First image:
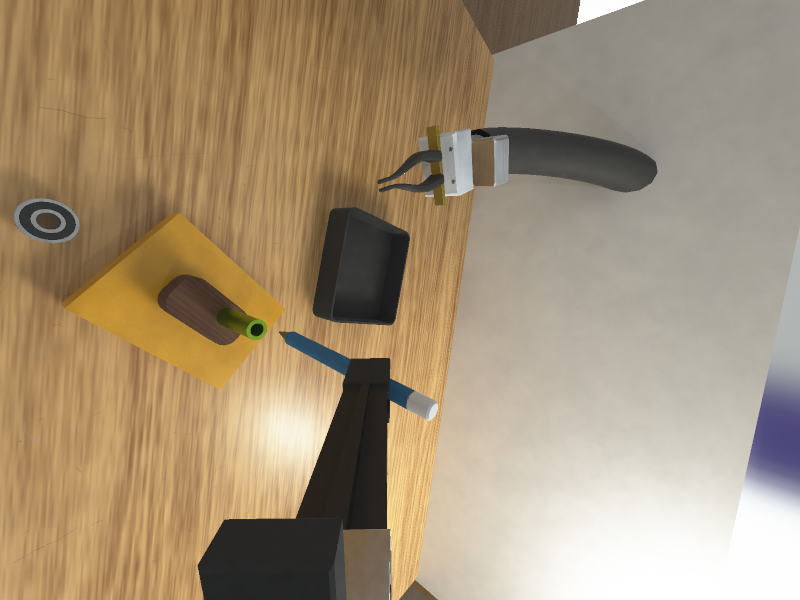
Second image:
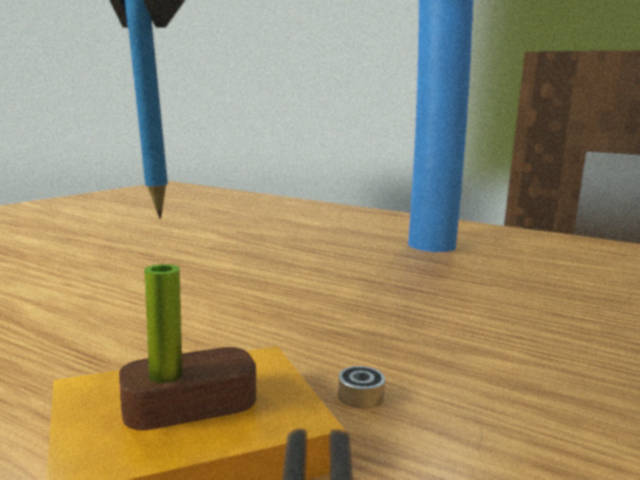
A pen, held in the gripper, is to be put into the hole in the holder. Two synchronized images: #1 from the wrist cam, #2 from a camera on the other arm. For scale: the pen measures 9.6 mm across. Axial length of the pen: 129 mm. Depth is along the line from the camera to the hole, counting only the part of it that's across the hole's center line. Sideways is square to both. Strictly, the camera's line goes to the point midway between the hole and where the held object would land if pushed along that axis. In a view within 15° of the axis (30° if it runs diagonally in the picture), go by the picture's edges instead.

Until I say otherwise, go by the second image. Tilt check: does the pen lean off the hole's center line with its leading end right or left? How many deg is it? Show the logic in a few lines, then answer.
Leading end at [160, 218]
50 mm back along its center line: [147, 100]
If it were straight, that would be at [155, 100]
The difference has a component of 7.9 px left
At about 2.52 px/mm, that's 7.9 / 2.52 = 3.1 mm
Its tail end leans asin(3.1 / 50) = 4° that way, so its leading end points right
=> Right, 4 degrees
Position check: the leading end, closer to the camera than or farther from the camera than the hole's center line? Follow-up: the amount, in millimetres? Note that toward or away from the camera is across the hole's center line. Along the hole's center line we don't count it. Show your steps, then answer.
The second image: leading end at [160, 218], hole at [162, 268]
The first image: leading end at [279, 331], hole at [257, 329]
Let g be the gap along the axis, d the offset away from the second image's camera, and s the offset to the right in the second image
s ≈ 0.0 mm
In the second image it looks 21.9 mm out along the axis: 0.96 g + 0.29 d = 21.9
In the first image it looks -4.5 mm across the axis (down is positive): 0.94 d - 0.35 s = -4.5
Solving: g = 24.3 mm, d = -4.8 mm
=> Closer, 4.8 mm
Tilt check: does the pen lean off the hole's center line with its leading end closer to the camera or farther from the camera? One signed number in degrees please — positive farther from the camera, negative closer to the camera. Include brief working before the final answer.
If it were straight, the pen would be seen about 78° from end-on
It's seen about 80° from end-on
Its tail end leans 80 - 78 = 2° farther from the camera, so its leading end points closer to the camera
=> -2
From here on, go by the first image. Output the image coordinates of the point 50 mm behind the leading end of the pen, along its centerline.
[323, 354]
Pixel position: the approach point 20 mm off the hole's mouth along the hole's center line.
[271, 335]
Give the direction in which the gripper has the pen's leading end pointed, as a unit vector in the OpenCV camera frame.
[-0.78, -0.22, 0.59]
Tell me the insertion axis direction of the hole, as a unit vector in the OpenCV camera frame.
[-0.78, -0.15, 0.61]
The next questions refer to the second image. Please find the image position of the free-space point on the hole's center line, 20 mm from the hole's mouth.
[160, 226]
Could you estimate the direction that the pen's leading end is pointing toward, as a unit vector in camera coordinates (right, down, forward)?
[0.04, 0.97, 0.22]
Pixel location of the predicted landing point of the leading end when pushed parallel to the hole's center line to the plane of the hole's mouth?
[162, 272]
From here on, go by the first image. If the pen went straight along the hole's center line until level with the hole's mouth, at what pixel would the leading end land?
[262, 325]
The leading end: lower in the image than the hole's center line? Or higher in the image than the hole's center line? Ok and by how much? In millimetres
Higher, 4.5 mm
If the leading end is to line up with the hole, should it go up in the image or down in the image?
Down
